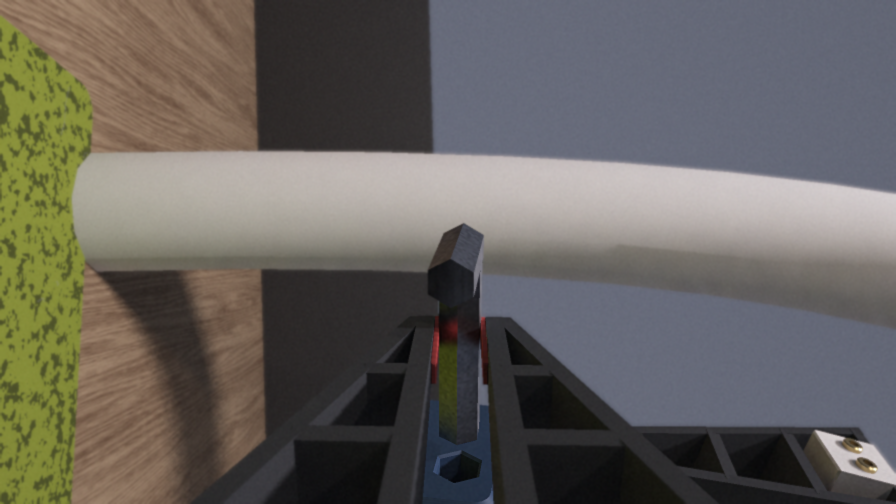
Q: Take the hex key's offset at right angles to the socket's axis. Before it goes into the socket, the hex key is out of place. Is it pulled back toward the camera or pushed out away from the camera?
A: Pushed out
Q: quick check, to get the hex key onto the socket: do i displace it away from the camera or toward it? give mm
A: toward the camera, 0.7 mm
